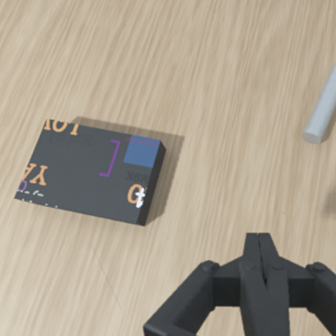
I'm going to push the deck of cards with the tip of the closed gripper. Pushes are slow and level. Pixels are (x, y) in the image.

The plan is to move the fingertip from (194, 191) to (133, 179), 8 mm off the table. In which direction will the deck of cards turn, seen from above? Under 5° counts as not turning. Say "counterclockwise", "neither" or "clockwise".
neither
